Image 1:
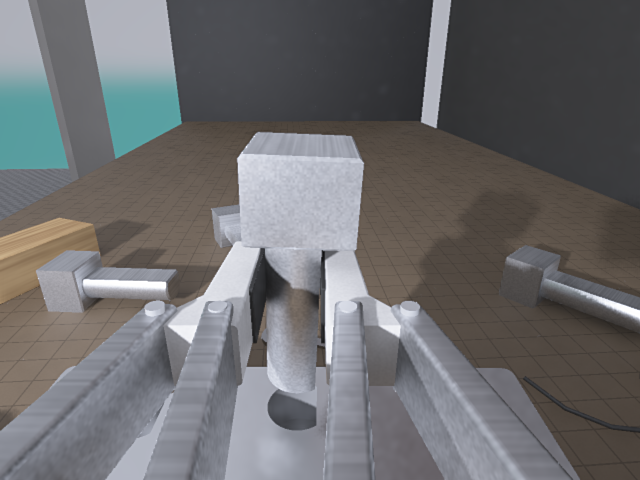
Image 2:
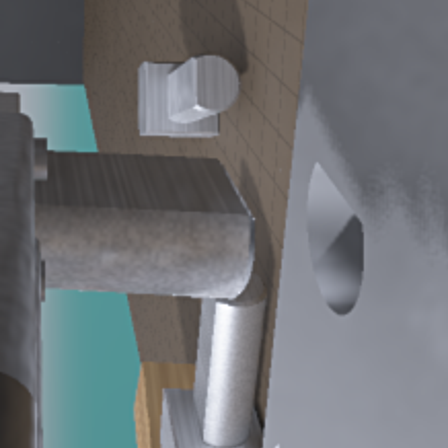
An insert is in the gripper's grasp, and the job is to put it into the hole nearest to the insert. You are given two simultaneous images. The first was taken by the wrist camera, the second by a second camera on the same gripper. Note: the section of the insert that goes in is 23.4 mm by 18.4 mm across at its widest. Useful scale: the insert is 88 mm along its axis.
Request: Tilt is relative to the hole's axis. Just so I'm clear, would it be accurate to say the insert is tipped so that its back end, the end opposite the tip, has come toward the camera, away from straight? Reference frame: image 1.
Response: Yes

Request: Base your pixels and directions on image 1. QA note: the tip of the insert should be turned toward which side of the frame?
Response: Right

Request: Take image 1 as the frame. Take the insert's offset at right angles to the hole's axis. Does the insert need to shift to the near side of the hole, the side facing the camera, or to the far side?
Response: near

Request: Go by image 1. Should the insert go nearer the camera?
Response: Yes

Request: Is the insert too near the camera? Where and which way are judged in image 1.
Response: No
